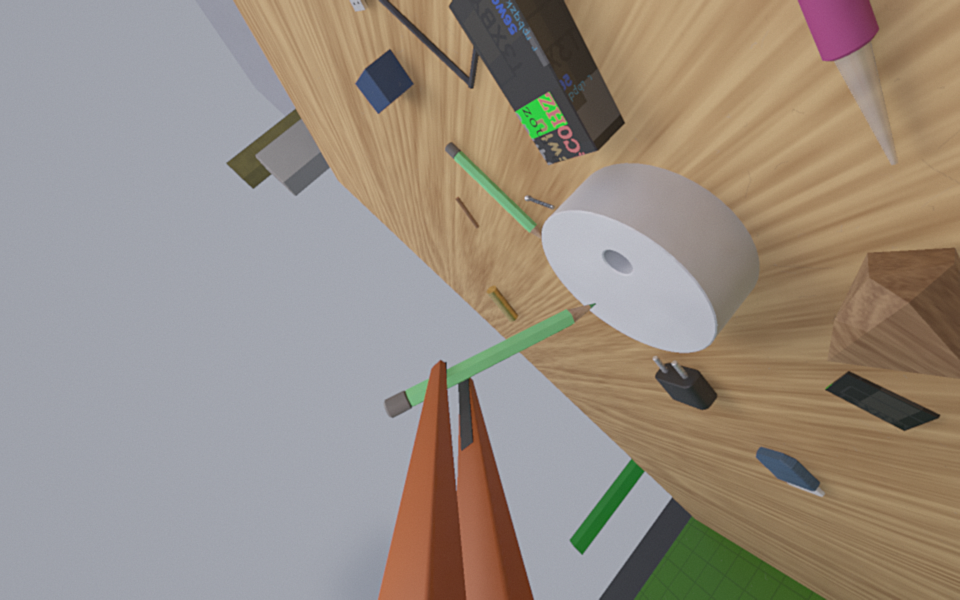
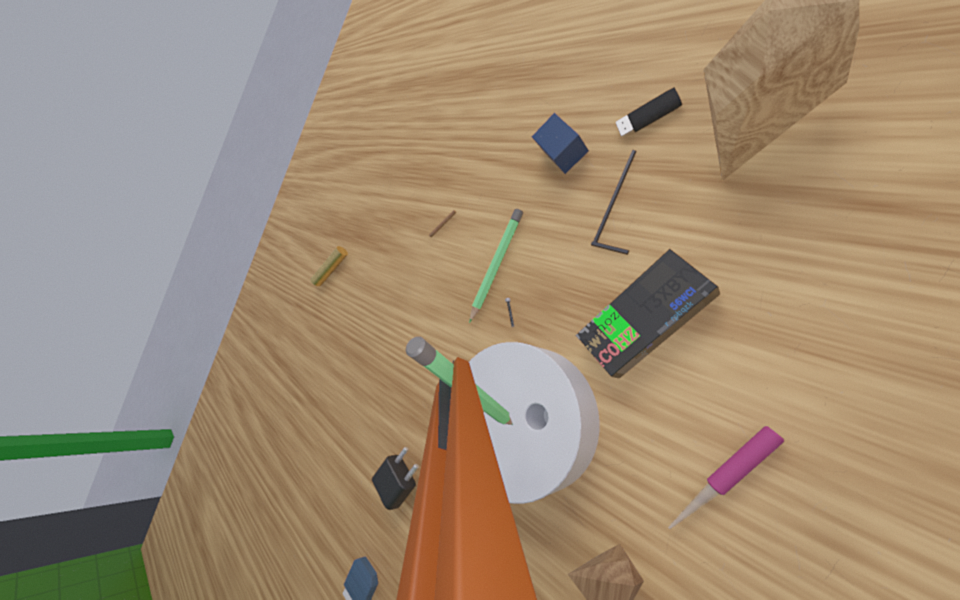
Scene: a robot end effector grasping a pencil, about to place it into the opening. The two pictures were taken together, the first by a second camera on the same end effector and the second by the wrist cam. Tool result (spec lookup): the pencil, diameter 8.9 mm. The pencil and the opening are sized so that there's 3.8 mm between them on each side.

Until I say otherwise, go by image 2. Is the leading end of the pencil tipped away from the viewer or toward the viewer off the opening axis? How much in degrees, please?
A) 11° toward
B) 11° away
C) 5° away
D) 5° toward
B

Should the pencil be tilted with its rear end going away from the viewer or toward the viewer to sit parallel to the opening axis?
Away

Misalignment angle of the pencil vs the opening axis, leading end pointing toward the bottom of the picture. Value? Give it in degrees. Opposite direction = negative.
17

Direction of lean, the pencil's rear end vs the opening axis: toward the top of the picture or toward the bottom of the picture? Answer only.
Up

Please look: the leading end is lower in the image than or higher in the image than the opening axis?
Lower

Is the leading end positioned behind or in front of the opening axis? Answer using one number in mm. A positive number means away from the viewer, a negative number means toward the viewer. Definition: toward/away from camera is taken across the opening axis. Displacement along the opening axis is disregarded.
5.1

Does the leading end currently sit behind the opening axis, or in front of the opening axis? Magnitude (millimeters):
5.1 mm behind
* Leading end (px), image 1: (595, 303)
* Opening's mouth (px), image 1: (617, 262)
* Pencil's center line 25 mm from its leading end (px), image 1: (551, 325)
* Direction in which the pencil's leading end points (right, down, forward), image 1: [0.89, -0.43, 0.16]
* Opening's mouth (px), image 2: (536, 416)
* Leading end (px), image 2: (512, 424)
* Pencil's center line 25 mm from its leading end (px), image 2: (496, 412)
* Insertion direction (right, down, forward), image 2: [0.58, 0.22, 0.78]
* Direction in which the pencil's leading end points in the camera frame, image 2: [0.42, 0.53, 0.74]
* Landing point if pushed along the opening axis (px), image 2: (529, 423)
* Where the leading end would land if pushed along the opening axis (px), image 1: (623, 272)
